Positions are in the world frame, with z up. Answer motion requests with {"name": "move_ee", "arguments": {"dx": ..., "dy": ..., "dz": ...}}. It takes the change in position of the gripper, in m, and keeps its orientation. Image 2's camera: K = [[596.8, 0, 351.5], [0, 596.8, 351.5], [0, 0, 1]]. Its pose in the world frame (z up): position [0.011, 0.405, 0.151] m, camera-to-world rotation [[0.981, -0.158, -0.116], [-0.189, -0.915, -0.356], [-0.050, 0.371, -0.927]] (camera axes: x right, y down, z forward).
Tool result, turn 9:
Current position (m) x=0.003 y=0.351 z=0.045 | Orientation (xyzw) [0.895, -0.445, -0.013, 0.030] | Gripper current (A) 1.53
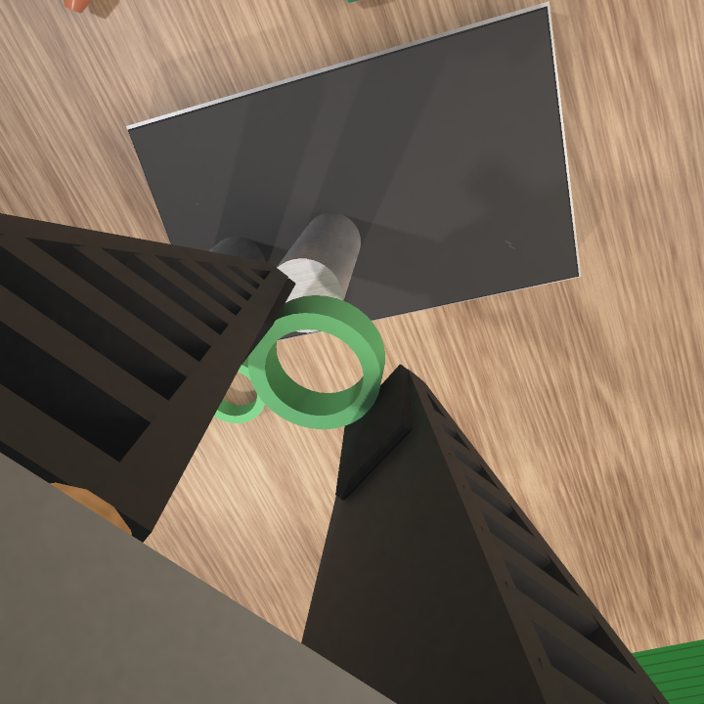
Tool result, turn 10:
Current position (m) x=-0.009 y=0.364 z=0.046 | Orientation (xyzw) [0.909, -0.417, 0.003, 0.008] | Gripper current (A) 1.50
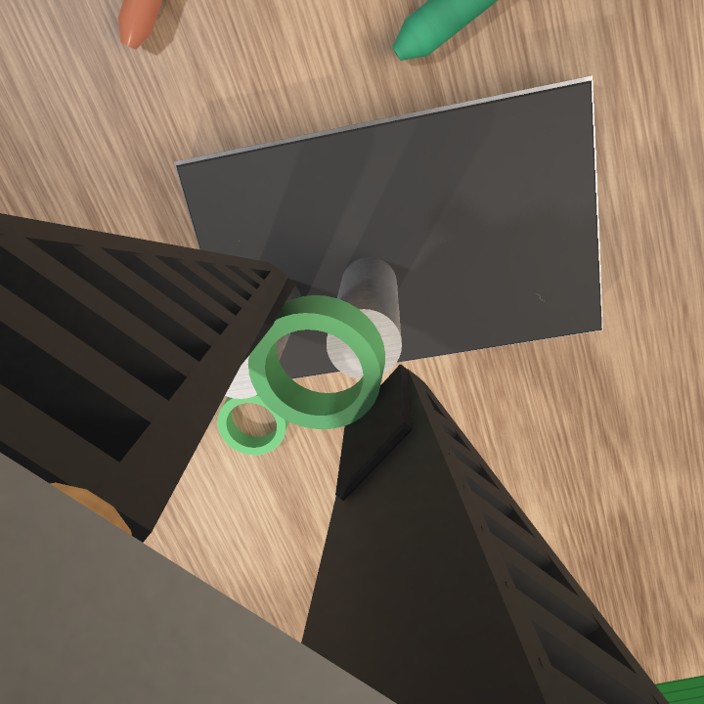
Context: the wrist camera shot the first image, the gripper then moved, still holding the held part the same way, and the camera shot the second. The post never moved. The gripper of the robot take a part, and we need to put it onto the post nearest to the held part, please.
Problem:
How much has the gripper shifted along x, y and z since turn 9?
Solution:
x=-0.012 y=0.013 z=0.001

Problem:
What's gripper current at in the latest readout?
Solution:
1.50 A

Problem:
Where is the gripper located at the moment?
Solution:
x=-0.009 y=0.364 z=0.046

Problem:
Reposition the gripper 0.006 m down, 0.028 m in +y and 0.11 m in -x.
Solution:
{"name": "move_ee", "arguments": {"dx": -0.110, "dy": 0.028, "dz": -0.006}}
